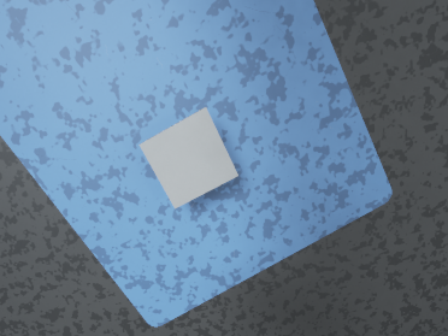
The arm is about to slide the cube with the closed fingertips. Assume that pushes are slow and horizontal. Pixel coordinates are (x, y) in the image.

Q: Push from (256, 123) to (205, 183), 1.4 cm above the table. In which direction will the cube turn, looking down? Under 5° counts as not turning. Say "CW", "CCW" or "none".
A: CW
